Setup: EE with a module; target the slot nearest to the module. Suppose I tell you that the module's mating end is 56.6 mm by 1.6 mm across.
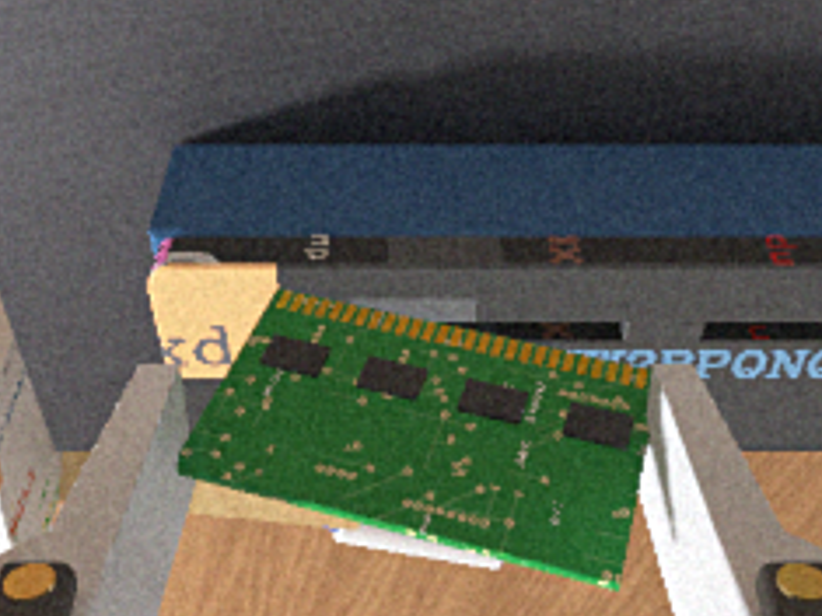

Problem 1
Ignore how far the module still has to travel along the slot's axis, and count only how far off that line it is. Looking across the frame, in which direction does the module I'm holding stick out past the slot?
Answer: To the right.
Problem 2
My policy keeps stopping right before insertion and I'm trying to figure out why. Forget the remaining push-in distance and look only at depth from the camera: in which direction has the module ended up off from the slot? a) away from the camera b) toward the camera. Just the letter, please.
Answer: b
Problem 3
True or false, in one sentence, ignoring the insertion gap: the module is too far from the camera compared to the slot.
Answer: False, it is not too far from the camera.
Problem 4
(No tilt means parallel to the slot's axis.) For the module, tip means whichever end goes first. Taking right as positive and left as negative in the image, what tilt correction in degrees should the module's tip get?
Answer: -17°
